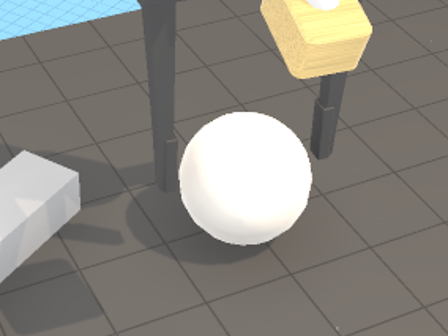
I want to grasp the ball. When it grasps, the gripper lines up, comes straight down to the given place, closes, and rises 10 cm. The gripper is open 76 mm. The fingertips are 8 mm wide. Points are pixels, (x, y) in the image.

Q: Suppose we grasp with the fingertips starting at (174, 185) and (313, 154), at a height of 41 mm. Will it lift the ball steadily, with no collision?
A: Yes
